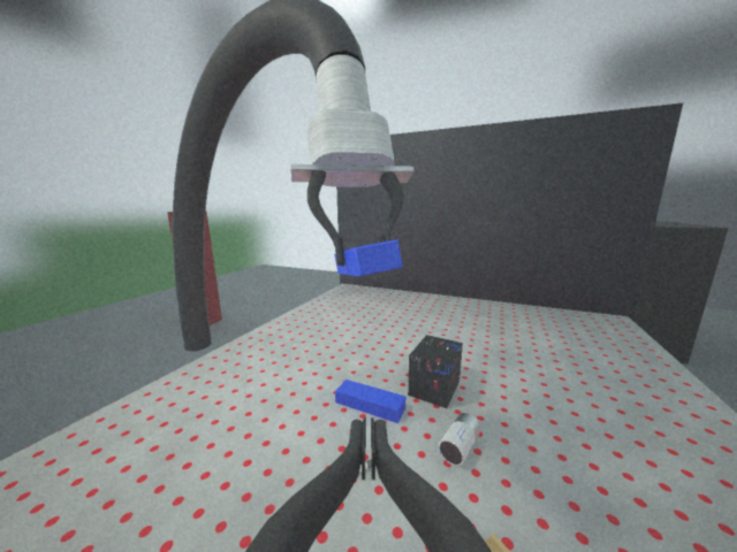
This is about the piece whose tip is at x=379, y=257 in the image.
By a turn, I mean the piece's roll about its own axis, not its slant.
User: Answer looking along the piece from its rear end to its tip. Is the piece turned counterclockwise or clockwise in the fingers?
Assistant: Clockwise
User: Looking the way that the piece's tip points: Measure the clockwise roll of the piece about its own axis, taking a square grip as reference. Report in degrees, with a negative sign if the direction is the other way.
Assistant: +7.6
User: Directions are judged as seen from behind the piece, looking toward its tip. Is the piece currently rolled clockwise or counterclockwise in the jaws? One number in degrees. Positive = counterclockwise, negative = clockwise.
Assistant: -7.6
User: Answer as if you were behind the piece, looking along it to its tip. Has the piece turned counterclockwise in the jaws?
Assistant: No
